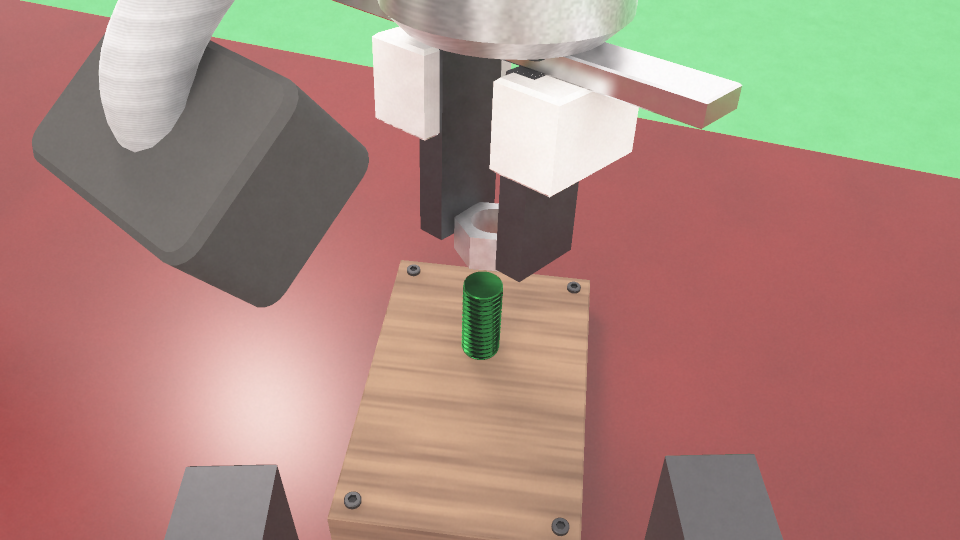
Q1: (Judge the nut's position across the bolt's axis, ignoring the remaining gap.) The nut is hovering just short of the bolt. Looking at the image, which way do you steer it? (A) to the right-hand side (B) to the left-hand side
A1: B
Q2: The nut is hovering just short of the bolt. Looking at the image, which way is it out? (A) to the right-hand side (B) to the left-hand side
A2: A
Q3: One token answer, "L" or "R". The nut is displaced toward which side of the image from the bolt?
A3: R
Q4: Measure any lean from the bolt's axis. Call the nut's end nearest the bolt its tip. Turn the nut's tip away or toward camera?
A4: away
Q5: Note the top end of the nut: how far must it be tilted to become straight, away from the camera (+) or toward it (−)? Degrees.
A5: -10°
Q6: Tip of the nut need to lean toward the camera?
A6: No
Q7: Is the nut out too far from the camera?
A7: Yes
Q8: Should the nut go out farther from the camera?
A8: No
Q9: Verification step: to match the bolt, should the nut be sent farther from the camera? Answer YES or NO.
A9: NO
